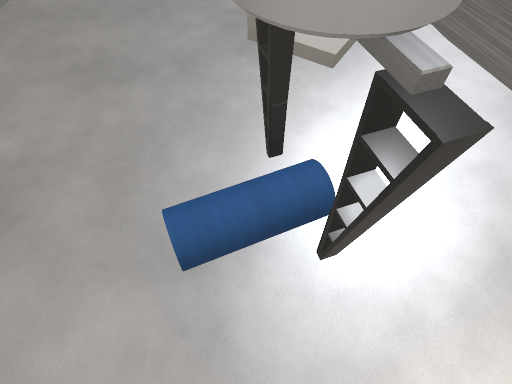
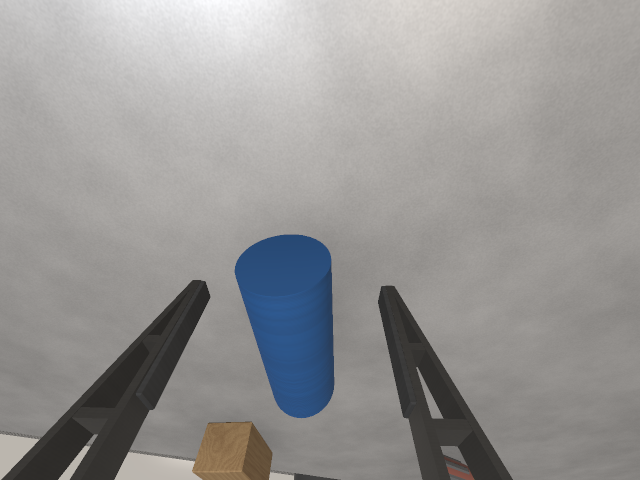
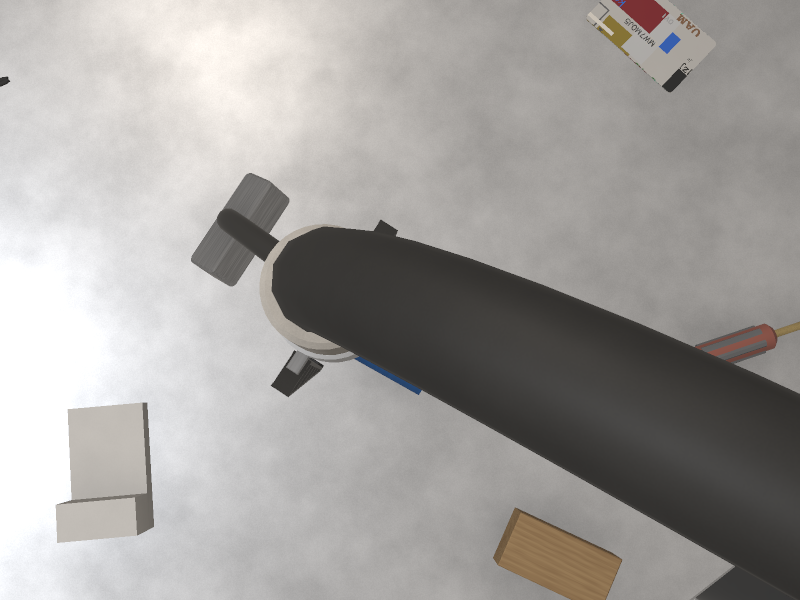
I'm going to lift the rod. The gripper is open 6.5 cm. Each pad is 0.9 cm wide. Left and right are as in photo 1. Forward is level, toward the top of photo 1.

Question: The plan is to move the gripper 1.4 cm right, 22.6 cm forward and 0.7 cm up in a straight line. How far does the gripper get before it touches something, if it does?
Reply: About 2.1 cm
